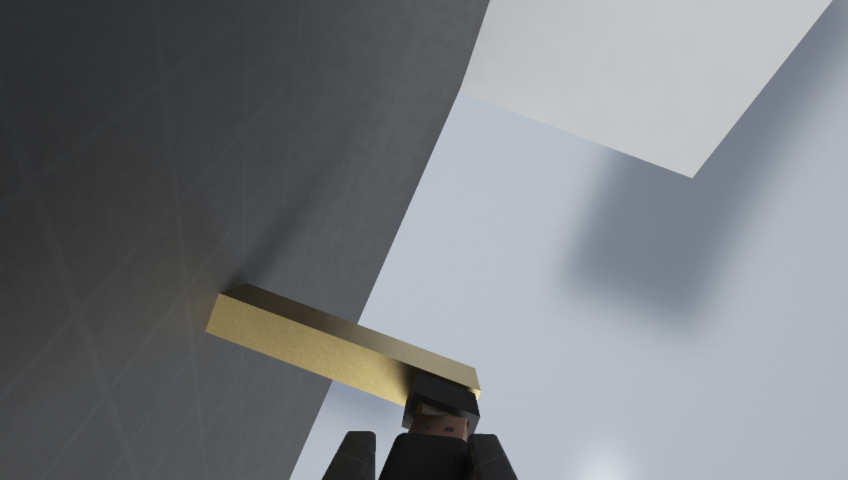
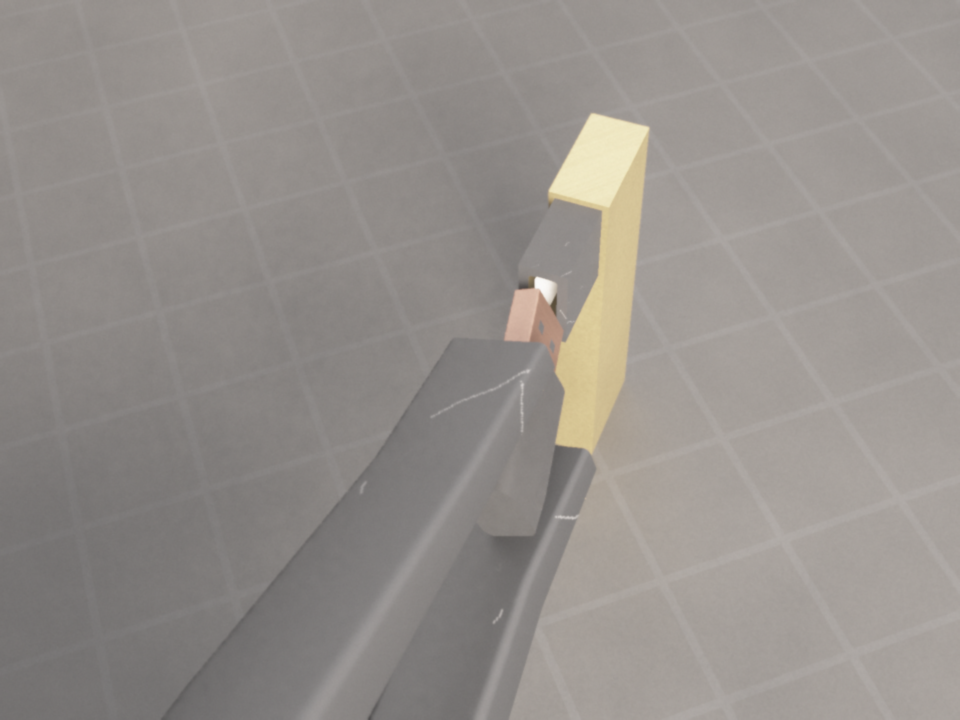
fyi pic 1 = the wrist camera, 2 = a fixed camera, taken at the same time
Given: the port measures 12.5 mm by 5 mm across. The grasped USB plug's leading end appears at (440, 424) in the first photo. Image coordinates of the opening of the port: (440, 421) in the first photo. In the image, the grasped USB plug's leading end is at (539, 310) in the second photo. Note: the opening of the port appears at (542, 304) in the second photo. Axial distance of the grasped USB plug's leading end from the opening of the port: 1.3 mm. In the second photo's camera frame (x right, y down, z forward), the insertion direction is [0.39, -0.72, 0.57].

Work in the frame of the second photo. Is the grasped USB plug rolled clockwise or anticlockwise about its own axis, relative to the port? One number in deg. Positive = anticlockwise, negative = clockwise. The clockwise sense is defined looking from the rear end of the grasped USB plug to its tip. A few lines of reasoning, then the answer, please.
Across its tip, its midline runs from (527, 311) to (552, 309)
Matched to the port, that would run from (526, 308) to (553, 311)
So it's rolled about 19° anticlockwise
So: 19
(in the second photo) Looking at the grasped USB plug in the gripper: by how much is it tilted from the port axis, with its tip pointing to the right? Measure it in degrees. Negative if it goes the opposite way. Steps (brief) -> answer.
Tip at (539, 310)
30 mm back along its center line: (506, 466)
If it were straight, that would be at (469, 448)
The difference has a component of 42.2 px to the right
At about 6.55 px/mm, that's 42.2 / 6.55 = 6.4 mm
Its rear end leans asin(6.4 / 30) = 12° that way, so its tip points to the left
So: -12
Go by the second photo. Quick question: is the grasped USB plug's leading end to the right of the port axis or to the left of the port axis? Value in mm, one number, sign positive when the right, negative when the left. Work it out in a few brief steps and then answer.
Tip at (539, 310), port at (542, 304)
Gap along the axis ≈ 1.3 mm
Pushed straight in, it lands at (542, 304)
Its miss has a component of 0.2 px to the right
Scale that way ≈ 6.0 px/mm
Offset = 0.2 / 6.0 = 0.0 mm
So: 0.0
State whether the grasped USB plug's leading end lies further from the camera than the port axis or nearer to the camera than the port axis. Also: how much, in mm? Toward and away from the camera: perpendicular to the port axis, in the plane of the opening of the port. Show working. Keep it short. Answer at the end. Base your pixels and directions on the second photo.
The second photo: tip at (539, 310), port at (542, 304)
The first photo: tip at (440, 424), port at (440, 421)
Let g be the gap along the axis, d the offset away from the second photo's camera, and s the offset to the right in the second photo
s ≈ 0.0 mm
In the second photo it looks 1.0 mm out along the axis: 0.78 g + 0.62 d = 1.0
In the first photo it looks 0.5 mm out along the axis: 0.35 g - 0.58 d + 0.73 s = 0.5
Solving: g = 1.3 mm, d = -0.1 mm
So: Nearer, 0.1 mm
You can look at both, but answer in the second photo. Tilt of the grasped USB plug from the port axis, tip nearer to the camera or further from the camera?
Nearer
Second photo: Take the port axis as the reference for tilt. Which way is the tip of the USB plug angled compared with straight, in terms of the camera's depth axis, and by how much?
Toward the camera, 2°
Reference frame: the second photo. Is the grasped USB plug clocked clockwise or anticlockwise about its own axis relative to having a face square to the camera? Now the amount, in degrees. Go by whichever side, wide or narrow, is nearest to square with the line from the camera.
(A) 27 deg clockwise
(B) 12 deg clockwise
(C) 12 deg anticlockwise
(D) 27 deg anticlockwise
D
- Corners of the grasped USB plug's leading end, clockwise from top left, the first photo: (414, 412), (467, 417), (467, 435), (414, 430)
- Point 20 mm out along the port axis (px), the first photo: (441, 460)
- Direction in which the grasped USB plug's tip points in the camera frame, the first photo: [0.18, -0.19, 0.96]
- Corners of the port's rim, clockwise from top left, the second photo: (528, 275), (557, 283), (555, 333), (528, 325)
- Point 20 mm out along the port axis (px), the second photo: (497, 393)
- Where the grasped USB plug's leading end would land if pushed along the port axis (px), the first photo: (440, 422)
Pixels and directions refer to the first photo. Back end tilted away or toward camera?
away
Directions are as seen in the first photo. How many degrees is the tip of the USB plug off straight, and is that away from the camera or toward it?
9°, toward the camera
